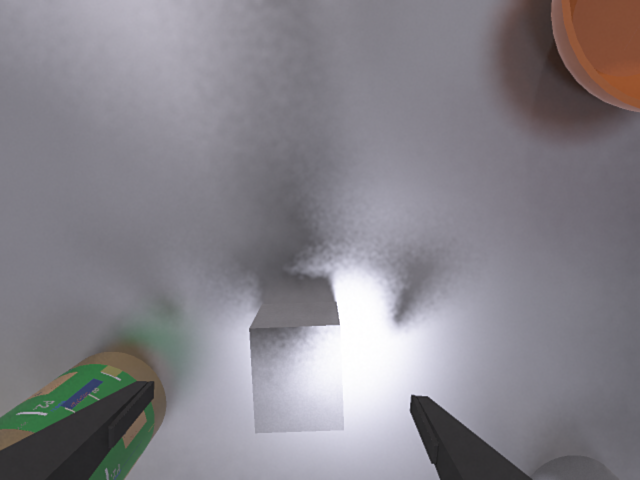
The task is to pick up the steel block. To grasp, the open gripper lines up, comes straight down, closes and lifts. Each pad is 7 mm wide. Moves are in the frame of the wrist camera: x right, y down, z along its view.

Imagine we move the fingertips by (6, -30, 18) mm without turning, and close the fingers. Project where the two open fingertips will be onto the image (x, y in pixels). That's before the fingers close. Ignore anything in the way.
(186, 302) and (415, 315)

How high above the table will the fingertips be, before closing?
26 mm

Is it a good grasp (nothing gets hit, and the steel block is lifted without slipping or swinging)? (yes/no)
no

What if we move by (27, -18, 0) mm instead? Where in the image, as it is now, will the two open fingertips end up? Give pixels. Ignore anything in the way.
(225, 340) and (480, 353)

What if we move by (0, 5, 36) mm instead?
(185, 372) and (392, 383)
